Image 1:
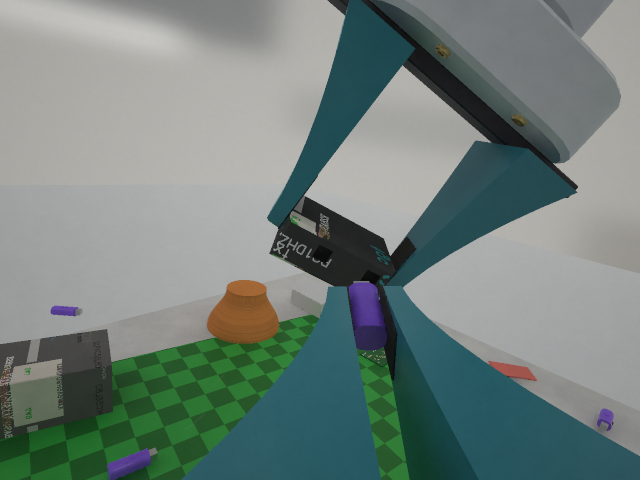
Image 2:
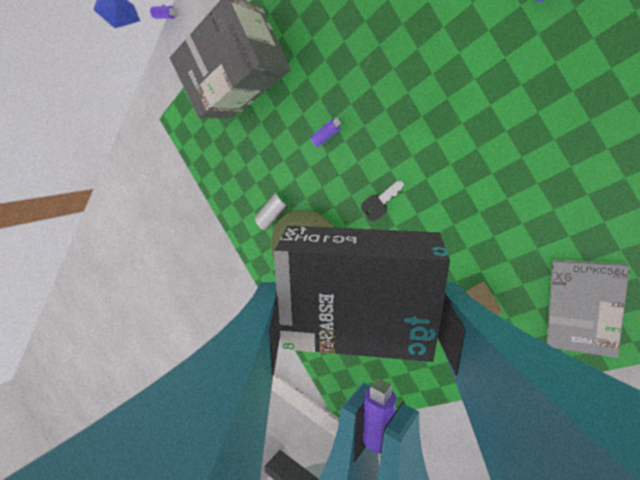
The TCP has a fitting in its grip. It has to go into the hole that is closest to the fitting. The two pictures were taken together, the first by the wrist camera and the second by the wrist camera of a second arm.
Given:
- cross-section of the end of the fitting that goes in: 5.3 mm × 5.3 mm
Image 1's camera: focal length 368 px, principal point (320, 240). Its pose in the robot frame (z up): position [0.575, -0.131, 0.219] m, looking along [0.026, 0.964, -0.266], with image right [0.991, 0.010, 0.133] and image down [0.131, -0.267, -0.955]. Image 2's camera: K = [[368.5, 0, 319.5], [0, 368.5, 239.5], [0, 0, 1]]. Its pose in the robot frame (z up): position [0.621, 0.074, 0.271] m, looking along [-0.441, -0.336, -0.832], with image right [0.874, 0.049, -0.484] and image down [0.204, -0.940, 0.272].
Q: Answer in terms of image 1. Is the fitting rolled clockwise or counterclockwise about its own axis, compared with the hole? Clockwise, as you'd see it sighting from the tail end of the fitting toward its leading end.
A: counterclockwise
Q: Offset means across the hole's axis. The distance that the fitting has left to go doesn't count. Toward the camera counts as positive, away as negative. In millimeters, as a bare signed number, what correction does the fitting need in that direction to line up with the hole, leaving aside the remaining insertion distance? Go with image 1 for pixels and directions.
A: -6
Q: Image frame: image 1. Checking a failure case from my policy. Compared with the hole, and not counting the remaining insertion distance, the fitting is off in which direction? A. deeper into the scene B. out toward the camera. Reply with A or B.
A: B
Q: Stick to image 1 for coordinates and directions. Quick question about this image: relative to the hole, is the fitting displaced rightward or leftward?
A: It's displaced leftward.
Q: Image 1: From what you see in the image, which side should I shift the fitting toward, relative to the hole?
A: The right
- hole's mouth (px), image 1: (370, 278)
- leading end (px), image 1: (361, 287)
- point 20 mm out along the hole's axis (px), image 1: (376, 306)
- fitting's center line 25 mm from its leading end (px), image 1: (368, 331)
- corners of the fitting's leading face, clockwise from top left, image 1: (353, 280), (369, 280), (368, 293), (353, 293)
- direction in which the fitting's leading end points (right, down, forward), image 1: [0.02, -0.38, 0.92]
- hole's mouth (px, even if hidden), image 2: (406, 347)
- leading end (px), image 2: (381, 385)
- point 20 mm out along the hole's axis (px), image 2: (400, 392)
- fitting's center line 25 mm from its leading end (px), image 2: (377, 436)
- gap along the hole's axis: 16 mm
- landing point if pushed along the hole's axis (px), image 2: (384, 349)
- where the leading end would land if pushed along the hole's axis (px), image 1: (357, 267)
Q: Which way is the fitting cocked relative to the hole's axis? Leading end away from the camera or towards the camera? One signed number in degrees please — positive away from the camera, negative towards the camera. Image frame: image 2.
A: 0
